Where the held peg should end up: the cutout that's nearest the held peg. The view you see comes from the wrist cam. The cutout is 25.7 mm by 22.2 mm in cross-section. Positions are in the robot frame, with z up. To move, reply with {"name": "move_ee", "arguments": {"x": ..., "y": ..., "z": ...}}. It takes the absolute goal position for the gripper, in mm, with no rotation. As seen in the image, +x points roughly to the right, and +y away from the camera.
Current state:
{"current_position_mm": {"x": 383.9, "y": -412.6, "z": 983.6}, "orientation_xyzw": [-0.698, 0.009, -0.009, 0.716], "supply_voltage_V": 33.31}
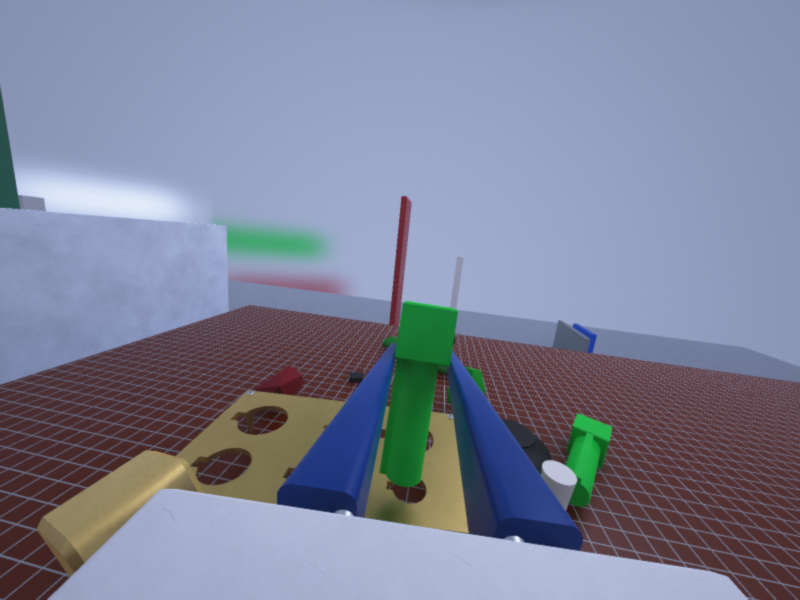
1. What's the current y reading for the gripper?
-412.6
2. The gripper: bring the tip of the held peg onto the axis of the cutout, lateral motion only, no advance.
{"name": "move_ee", "arguments": {"x": 389.3, "y": -404.0, "z": 983.6}}
